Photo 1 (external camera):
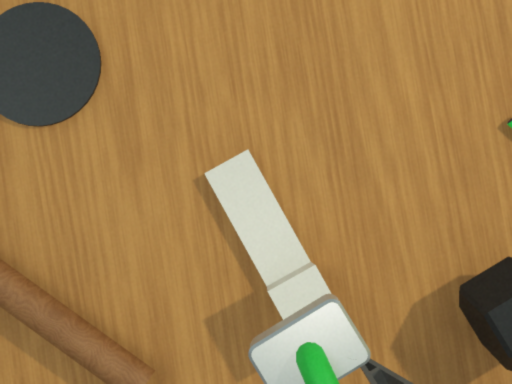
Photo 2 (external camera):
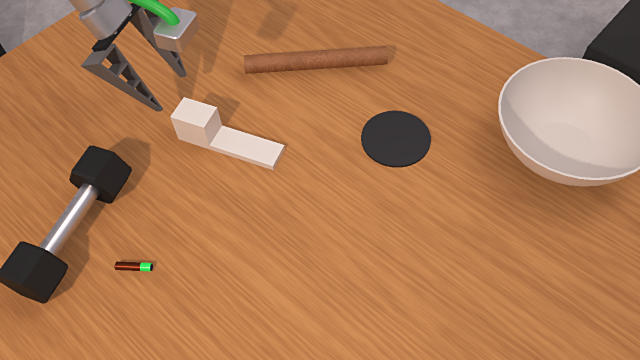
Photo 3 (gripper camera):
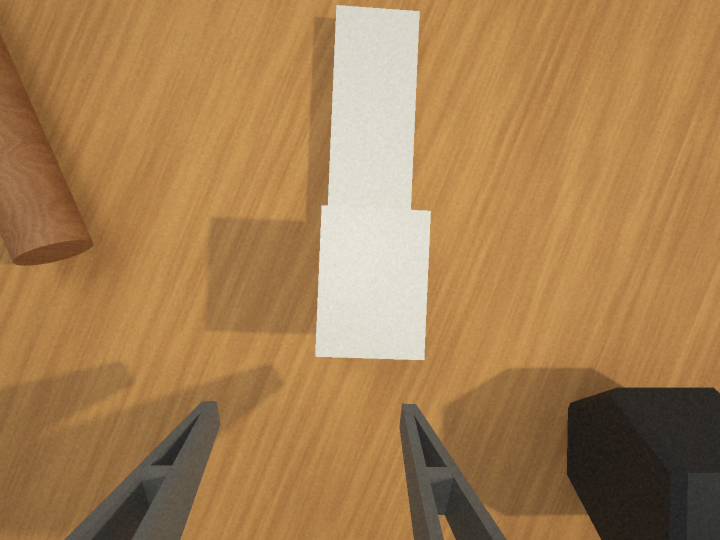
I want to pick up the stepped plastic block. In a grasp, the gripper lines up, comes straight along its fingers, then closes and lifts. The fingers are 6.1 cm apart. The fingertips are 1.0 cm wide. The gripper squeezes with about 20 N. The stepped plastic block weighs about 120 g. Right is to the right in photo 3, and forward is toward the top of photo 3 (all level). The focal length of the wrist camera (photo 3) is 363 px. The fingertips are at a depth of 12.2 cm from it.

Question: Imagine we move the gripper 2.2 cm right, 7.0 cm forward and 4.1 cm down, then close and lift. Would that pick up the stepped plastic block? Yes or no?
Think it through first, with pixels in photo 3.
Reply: Open fingertips: (300, 218) and (434, 223)
Their height above the table: 0.8 cm
Way in: clear.
The fingers overlap it by 4.7 cm from their tips.
Width at the pads: 3.7 cm
Once gripped, the pads press on it head-on.
Weight: about 120 g
Center of mass: (369, 232)
The pads can hold that.
Answer: Yes

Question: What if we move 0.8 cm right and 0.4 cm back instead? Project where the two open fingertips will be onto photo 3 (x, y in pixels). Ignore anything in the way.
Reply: (241, 424) and (422, 426)
